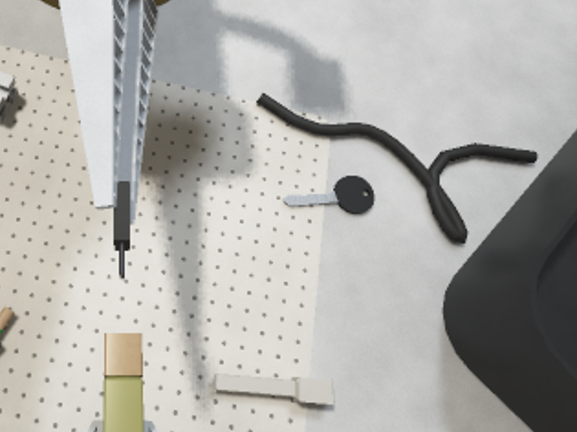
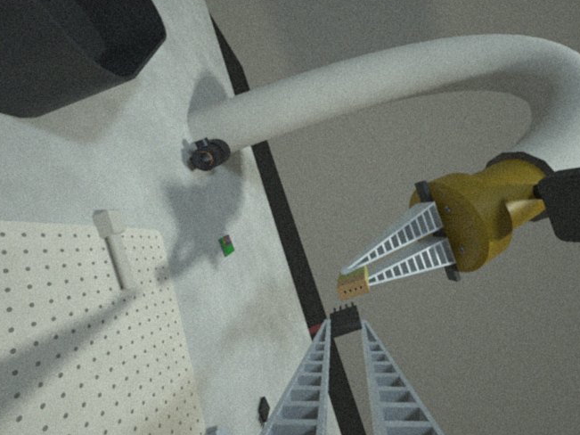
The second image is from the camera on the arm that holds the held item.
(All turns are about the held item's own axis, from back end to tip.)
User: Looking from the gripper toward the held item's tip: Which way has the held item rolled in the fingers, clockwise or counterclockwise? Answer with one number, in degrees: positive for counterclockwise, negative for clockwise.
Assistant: 17
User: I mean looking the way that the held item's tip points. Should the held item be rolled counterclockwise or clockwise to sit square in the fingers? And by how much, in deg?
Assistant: 17 degrees clockwise
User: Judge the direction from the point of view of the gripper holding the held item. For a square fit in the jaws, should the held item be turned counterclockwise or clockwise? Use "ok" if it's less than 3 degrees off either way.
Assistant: clockwise
